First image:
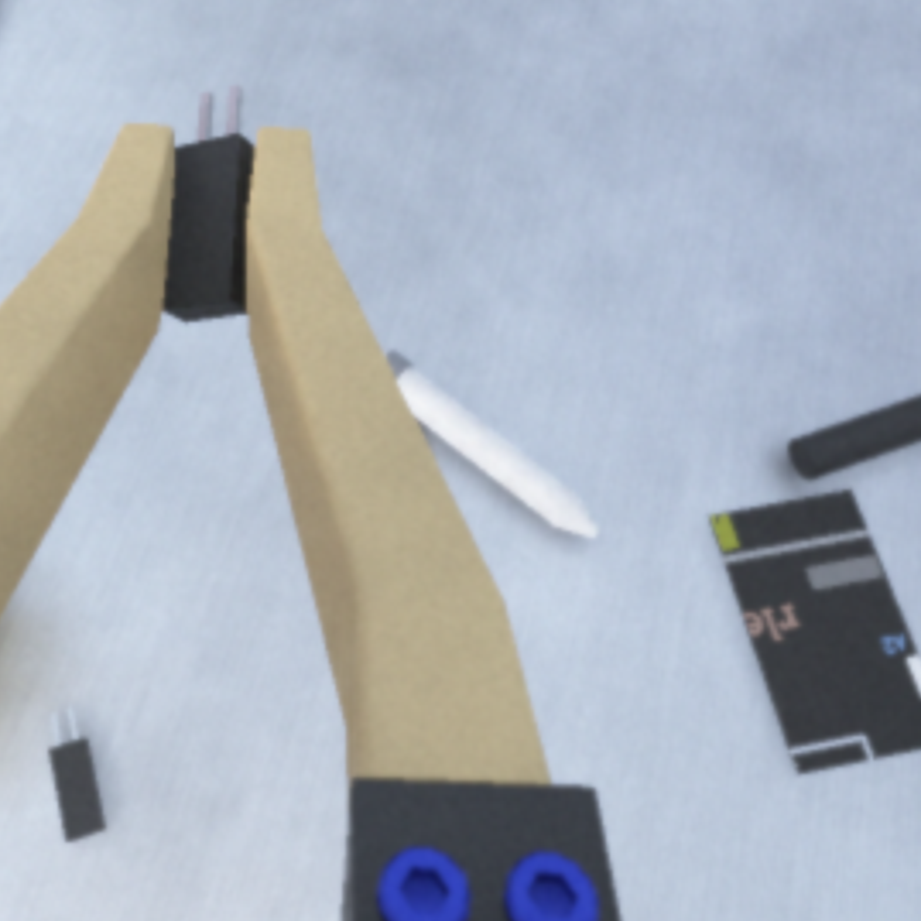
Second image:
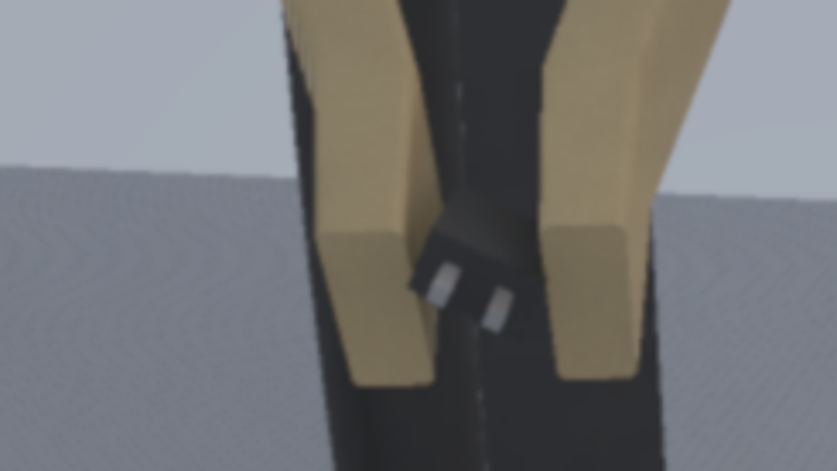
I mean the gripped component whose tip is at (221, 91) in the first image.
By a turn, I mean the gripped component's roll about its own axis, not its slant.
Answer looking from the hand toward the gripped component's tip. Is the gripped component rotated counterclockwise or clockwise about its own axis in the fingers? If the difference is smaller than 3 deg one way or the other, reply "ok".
Counterclockwise
